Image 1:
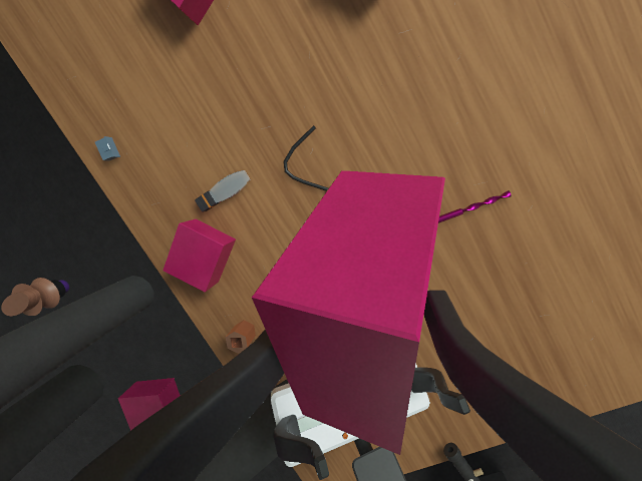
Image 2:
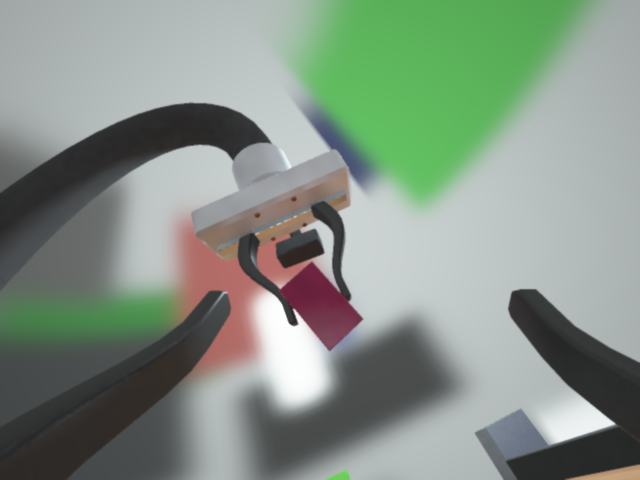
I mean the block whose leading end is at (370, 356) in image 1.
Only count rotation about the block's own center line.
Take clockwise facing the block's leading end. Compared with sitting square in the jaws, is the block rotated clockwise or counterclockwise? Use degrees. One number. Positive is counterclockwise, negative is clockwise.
+17
